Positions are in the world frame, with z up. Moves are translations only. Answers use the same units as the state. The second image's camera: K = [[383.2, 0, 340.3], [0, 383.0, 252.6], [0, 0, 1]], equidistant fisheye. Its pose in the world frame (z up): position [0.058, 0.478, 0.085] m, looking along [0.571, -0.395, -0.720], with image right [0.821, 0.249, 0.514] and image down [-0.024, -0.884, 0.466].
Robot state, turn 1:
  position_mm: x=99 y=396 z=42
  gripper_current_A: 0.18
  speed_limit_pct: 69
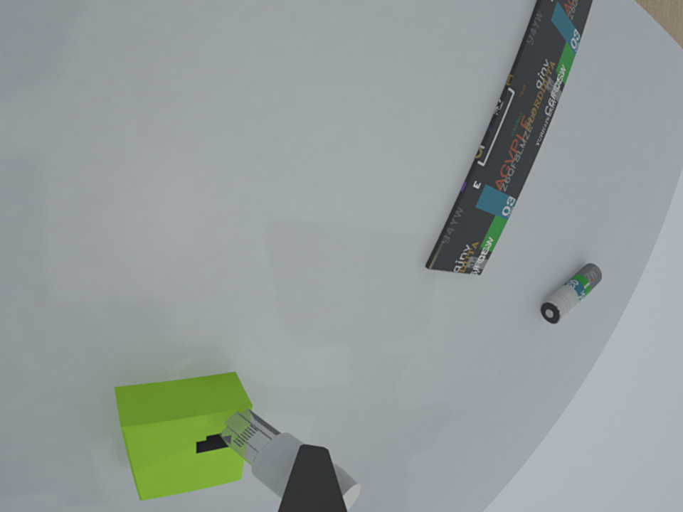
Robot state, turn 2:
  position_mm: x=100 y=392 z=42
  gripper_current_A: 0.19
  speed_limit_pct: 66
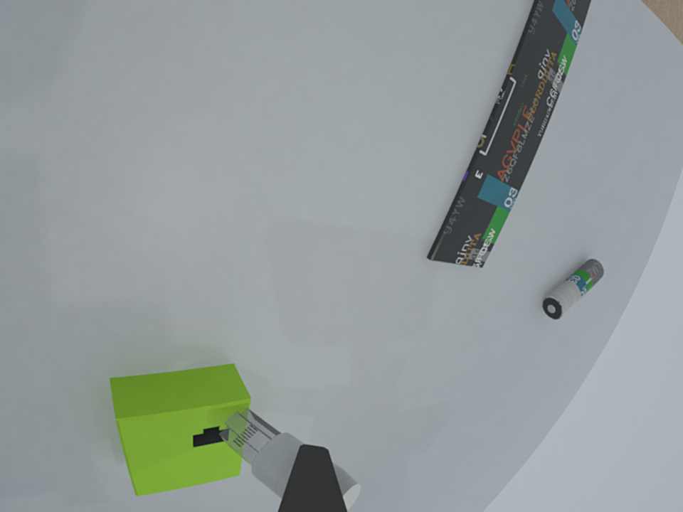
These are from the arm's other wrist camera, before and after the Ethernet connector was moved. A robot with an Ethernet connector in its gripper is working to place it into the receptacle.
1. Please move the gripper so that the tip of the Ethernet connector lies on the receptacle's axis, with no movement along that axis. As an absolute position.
x=94 y=383 z=42
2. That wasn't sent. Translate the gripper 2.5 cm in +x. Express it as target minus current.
x=25 y=0 z=0
